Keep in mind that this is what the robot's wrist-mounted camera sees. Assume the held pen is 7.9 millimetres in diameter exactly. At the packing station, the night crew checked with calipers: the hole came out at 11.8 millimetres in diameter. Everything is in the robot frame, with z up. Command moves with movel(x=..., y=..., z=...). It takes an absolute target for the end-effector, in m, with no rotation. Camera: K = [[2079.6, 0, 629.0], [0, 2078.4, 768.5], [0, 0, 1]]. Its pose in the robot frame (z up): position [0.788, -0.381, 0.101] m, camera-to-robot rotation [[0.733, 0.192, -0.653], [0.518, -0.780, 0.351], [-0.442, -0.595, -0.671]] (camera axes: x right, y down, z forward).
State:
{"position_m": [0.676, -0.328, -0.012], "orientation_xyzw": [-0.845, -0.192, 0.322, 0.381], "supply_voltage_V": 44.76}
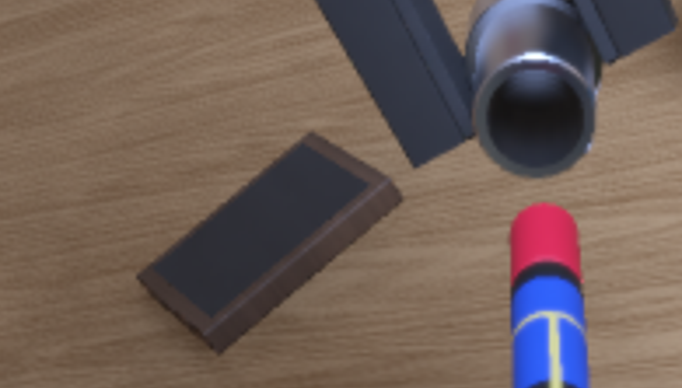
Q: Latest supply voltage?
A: 44.76 V

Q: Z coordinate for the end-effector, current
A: -0.012
